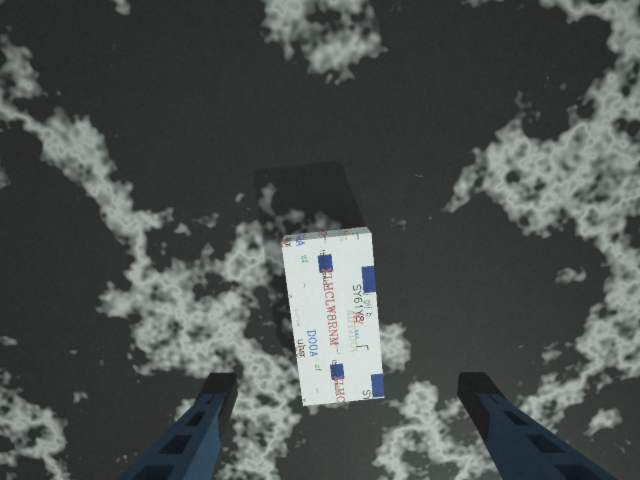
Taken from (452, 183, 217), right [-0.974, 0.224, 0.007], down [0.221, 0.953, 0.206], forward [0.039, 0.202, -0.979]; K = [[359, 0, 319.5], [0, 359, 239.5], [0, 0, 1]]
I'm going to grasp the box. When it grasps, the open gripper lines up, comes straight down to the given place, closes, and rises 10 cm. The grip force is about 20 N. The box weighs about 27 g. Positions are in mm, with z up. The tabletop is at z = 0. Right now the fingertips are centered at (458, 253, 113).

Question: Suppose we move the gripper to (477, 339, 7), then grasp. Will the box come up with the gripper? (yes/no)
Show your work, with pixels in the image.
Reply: Open fingertips: (280, 407) and (387, 407)
Their height above the table: 7 mm
Way in: clear.
Between the pads: nothing. They close 8 mm to the side of it.
Answer: no
